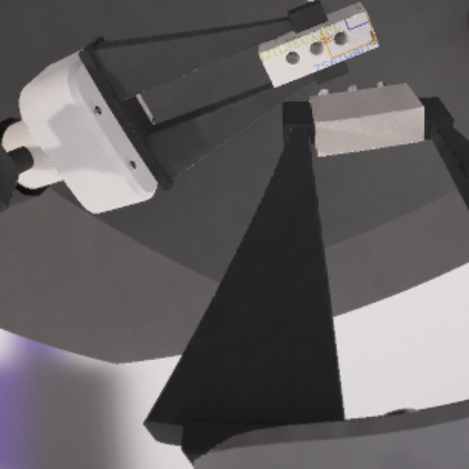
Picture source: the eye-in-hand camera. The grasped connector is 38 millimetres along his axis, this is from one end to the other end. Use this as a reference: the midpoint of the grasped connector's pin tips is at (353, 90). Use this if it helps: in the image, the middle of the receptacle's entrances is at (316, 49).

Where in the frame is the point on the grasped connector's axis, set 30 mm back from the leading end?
(367, 122)
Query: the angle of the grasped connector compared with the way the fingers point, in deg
5°
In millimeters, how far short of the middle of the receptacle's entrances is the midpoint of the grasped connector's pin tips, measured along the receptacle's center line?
28.4 mm
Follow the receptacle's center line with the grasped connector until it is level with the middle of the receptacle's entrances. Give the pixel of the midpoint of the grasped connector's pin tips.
(343, 63)
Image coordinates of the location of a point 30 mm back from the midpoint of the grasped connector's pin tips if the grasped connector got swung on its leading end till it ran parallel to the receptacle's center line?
(366, 128)
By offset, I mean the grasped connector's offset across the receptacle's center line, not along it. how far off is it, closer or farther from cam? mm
farther, 11.2 mm
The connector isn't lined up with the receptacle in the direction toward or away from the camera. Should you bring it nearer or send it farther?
Nearer
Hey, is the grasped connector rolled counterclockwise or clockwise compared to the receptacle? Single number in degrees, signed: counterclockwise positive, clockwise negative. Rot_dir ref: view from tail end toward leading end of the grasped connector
-16
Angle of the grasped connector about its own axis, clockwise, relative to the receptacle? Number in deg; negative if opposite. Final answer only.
16
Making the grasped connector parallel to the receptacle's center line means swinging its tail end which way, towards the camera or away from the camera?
away
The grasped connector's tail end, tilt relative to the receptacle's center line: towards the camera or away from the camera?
towards
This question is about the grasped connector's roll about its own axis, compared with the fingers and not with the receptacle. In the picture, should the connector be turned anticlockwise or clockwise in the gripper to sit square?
clockwise
